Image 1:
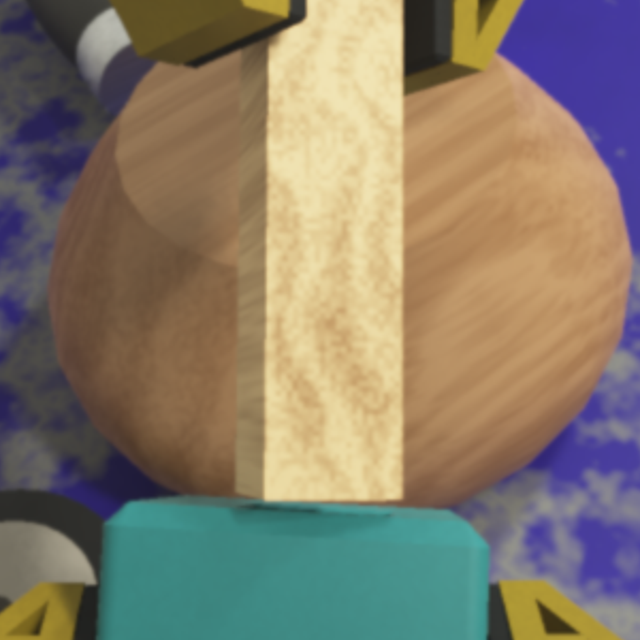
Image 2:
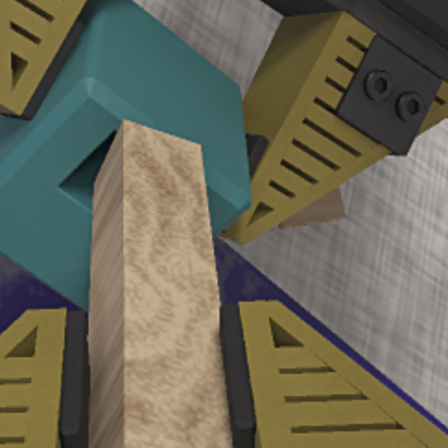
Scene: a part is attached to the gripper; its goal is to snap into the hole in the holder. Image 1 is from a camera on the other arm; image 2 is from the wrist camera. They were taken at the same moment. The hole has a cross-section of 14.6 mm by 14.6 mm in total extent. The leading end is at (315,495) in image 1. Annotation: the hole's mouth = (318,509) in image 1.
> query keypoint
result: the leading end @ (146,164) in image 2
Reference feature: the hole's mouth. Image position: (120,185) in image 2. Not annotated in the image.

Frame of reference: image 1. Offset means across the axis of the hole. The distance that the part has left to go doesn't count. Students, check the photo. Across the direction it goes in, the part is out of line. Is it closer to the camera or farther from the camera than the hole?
Closer
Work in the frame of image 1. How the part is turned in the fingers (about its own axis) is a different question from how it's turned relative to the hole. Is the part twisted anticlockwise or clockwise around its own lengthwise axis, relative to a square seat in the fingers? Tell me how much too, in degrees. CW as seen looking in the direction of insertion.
clockwise, 24°
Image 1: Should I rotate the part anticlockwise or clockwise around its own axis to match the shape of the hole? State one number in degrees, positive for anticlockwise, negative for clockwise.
-19
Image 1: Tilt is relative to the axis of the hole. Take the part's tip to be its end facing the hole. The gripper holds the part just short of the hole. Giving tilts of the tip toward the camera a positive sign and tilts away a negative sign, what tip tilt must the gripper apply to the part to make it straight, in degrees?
+2°
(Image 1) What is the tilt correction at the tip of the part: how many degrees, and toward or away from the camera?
2° toward the camera
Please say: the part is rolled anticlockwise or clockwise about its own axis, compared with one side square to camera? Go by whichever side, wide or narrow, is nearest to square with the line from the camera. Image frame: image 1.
anticlockwise
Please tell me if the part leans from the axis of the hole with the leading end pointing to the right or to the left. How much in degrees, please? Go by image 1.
right, 2°
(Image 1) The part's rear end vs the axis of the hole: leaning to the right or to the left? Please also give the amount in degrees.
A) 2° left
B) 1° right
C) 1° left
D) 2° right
A
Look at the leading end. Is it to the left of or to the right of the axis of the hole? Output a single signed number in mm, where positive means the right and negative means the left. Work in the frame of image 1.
-0.4
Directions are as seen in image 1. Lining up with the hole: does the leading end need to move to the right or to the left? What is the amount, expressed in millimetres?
right, 0.4 mm
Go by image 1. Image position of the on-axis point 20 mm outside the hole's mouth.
(327,314)
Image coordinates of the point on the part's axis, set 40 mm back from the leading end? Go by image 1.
(317,89)
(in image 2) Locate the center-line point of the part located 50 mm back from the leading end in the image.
(156,403)
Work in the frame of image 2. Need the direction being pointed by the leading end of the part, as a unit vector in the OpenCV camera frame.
[-0.01, -0.49, 0.87]
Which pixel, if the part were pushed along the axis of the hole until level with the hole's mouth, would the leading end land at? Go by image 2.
(146,159)
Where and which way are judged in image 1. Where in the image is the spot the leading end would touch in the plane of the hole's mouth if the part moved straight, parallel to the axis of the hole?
(314,511)
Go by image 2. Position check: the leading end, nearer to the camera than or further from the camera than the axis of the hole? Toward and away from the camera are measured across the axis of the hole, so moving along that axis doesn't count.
nearer
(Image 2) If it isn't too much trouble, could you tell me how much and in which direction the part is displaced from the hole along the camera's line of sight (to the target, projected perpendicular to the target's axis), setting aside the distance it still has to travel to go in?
5.3 mm toward the camera
